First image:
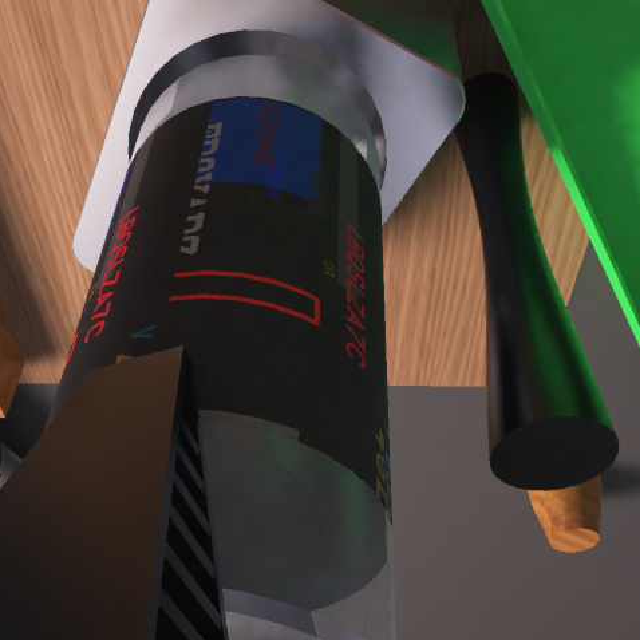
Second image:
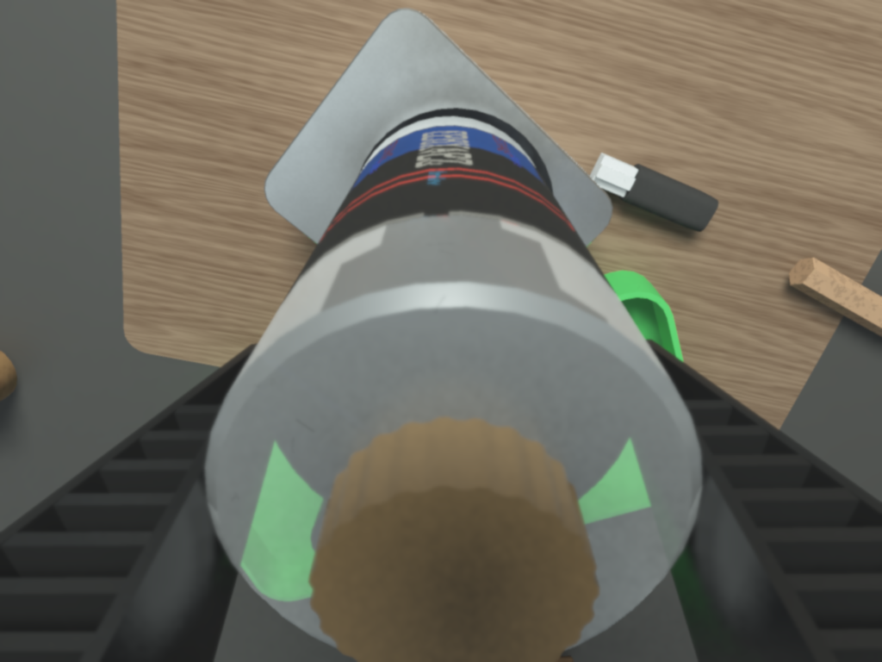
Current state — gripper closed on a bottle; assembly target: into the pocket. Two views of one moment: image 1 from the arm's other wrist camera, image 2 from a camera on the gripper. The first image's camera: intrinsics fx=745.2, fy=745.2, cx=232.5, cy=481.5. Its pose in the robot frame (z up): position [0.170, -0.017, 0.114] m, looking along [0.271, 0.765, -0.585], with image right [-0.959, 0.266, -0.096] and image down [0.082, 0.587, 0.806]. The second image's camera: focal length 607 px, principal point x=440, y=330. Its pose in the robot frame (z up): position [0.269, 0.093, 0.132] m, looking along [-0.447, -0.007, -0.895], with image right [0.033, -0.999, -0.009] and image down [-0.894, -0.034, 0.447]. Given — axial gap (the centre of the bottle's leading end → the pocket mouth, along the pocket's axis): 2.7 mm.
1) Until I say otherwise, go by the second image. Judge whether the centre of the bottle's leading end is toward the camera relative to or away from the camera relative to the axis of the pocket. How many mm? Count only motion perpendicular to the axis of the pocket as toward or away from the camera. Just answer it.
0.0 mm
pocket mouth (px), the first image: x=255, y=168
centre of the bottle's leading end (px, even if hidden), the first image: x=256, y=178
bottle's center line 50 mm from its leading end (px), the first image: x=239, y=303
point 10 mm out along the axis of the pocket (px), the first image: x=252, y=189
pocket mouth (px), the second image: x=453, y=214
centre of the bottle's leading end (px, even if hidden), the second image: x=449, y=216
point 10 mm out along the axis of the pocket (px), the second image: x=453, y=222
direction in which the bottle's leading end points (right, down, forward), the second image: [0.01, -0.45, 0.89]
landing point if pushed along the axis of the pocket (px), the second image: x=449, y=214
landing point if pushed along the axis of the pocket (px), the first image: x=257, y=173
